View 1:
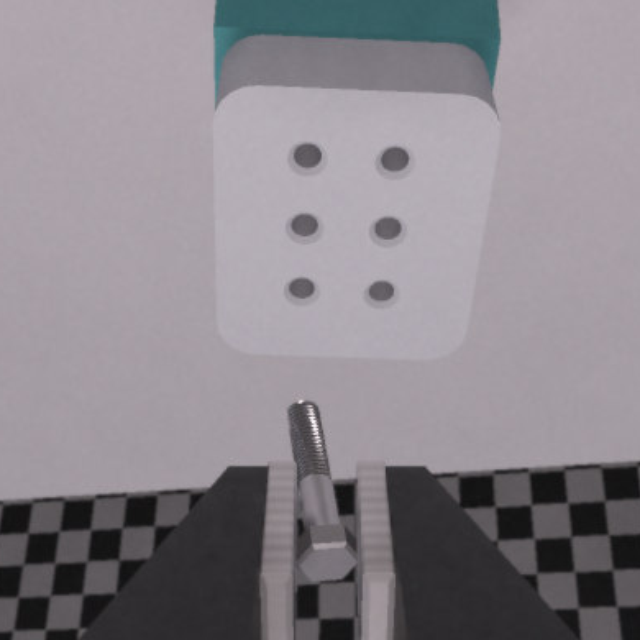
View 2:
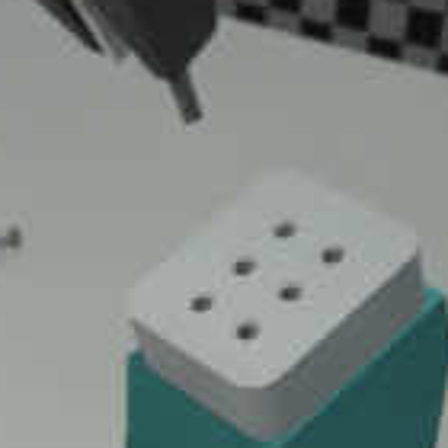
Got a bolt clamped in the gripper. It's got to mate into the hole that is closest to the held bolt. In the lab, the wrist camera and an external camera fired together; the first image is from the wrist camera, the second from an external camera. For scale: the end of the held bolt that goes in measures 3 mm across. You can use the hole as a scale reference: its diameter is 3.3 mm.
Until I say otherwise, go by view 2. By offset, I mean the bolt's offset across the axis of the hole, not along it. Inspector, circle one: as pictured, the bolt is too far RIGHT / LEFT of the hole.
Right

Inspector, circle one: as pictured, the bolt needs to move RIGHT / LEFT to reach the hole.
Left

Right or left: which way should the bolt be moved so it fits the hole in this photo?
left

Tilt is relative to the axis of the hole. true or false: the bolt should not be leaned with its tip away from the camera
false

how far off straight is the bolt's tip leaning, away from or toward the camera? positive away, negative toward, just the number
-7°

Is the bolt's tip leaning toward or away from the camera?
It's leaning toward the camera.
